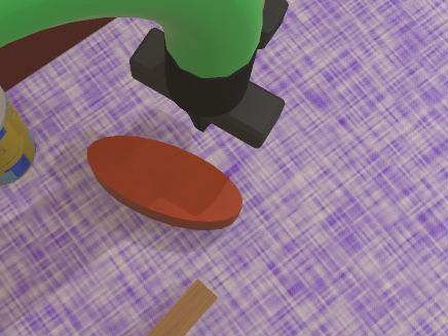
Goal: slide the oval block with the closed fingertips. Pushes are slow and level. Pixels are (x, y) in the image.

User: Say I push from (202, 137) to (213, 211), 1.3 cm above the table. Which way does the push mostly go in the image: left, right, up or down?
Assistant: down

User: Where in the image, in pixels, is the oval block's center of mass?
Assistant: (164, 183)

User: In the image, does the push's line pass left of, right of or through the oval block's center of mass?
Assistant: Right of it

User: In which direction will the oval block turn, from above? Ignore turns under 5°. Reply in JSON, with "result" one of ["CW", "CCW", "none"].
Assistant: {"result": "CW"}
